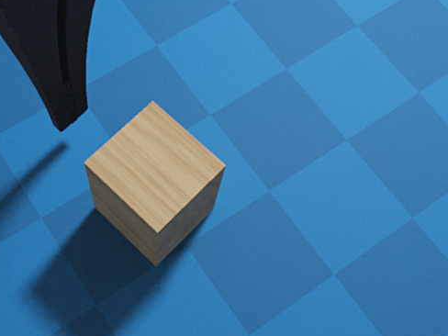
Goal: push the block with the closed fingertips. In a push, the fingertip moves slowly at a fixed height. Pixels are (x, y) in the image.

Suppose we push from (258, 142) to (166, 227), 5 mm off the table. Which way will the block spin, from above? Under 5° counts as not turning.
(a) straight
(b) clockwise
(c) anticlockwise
b
